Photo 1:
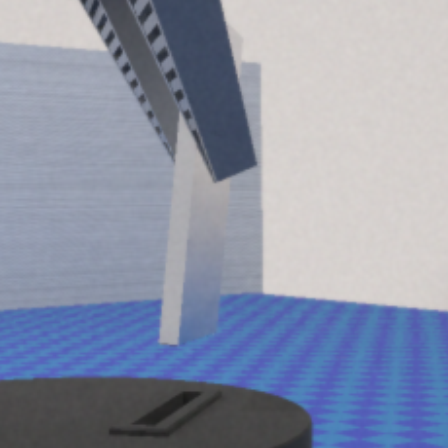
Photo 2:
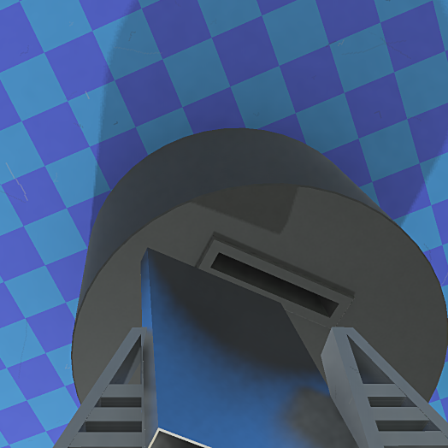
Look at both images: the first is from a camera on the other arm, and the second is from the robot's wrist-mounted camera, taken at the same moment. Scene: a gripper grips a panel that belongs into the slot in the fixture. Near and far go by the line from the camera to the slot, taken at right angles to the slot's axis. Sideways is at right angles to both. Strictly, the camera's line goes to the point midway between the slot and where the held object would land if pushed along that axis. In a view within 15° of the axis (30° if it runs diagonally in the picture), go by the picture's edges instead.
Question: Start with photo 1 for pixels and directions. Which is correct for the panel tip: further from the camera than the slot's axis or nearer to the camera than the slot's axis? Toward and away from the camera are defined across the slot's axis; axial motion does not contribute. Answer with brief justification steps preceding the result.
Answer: Photo 1: tip at [189, 338], slot at [170, 407]
Photo 2: tip at [211, 282], slot at [275, 285]
Let g be the gap along the axis, d the offset away from photo 1's camera, and s the offset to the right in photo 1
s ≈ 4.2 mm
In photo 1 it looks 14.3 mm out along the axis: 0.98 g + 0.18 d = 14.3
In photo 2 it looks -13.2 mm across the axis (right is positive): -0.82 d + 0.57 s = -13.2
Solving: g = 11.1 mm, d = 19.0 mm
So: Further

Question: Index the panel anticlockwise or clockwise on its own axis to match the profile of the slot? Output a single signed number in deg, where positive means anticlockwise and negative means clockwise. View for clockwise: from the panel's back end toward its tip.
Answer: -1

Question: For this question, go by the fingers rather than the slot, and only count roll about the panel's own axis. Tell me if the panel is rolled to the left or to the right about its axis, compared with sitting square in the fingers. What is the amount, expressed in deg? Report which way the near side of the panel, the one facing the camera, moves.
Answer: 23 degrees left

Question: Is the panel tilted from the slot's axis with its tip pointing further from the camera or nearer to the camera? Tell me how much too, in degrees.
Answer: 1 degree nearer

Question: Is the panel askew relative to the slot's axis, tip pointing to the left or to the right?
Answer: Left

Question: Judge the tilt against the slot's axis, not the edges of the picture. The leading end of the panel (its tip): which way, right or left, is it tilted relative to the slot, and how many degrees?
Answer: Left, 6°
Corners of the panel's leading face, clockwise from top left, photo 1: [158, 344], [199, 331], [216, 333], [177, 346]
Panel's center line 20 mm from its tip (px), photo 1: [198, 244]
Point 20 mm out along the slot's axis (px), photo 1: [168, 304]
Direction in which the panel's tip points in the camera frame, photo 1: [-0.09, 1.00, 0.02]
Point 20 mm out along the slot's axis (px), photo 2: [295, 329]
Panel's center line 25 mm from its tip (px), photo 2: [227, 332]
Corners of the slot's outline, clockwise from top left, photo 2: [218, 252], [339, 303], [329, 317], [210, 267]
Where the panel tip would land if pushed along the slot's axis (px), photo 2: [206, 261]
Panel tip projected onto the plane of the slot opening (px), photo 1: [190, 390]

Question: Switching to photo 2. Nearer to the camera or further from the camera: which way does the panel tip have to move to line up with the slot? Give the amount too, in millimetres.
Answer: 13.0 mm further

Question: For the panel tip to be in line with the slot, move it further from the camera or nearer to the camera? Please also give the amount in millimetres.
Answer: 13.0 mm further

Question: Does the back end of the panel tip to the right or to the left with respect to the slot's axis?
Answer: Right
